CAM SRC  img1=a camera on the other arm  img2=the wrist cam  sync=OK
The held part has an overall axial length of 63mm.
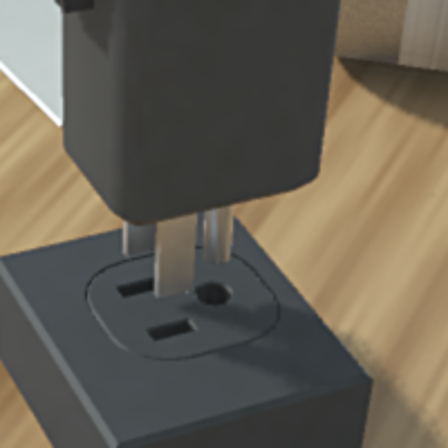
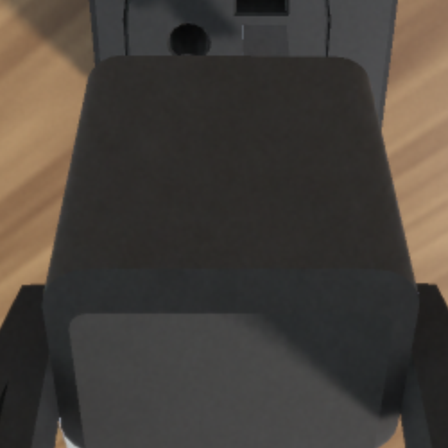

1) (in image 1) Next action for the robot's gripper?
It's lined up and straight, so push it straight in.
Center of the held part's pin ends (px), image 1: [184, 265]
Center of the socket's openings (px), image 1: [183, 301]
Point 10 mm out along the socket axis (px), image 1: [185, 252]
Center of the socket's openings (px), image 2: [227, 42]
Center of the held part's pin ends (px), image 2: [228, 66]
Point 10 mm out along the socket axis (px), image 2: [227, 75]
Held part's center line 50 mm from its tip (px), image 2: [230, 302]
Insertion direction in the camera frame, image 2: [-0.03, -0.62, 0.78]
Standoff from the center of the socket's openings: 7.5 mm
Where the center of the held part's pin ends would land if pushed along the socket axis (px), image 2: [227, 42]
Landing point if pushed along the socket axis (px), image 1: [182, 301]

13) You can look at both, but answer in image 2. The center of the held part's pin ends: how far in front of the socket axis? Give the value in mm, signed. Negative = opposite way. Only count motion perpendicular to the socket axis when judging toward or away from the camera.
+0.1
